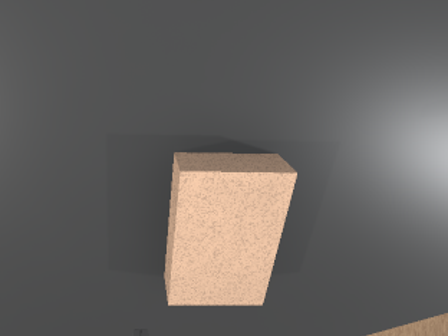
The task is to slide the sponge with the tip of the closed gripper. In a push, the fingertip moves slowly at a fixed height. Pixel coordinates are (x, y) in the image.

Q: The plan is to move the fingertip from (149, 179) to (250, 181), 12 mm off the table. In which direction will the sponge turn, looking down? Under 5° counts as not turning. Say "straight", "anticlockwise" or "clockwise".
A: clockwise
